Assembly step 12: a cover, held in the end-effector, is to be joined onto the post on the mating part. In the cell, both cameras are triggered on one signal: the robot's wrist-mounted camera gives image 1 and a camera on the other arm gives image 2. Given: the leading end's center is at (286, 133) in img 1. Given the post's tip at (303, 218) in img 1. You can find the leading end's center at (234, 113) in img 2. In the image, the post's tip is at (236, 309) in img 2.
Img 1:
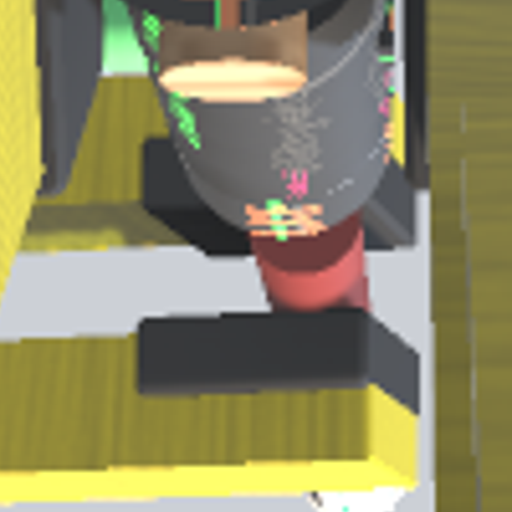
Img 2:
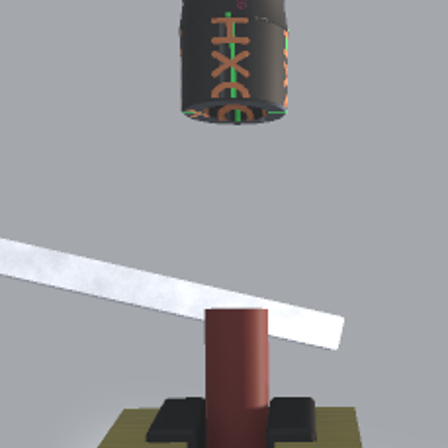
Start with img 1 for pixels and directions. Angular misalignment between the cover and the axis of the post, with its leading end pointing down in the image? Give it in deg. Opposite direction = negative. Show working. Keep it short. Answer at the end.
Leading end at (286, 133)
20 mm back along its center line: (269, 48)
If it were straight, that would be at (269, 47)
The difference has a component of 0.5 px down in the image
At about 16.56 px/mm, that's 0.5 / 16.56 = 0.0 mm
Its tail end leans asin(0.0 / 20) = 0° that way
So: 0
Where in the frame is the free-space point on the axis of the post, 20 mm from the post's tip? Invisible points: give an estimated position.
(290, 151)
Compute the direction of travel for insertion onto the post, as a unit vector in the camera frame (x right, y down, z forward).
[0.01, 0.34, 0.94]
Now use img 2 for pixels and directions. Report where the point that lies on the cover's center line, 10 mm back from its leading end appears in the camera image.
(233, 34)
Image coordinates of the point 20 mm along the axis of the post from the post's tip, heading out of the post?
(234, 155)
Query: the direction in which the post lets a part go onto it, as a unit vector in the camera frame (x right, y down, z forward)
[0.01, 1.00, 0.06]
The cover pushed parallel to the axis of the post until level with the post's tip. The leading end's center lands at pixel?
(236, 309)
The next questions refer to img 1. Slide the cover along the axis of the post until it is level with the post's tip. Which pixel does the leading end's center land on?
(303, 219)
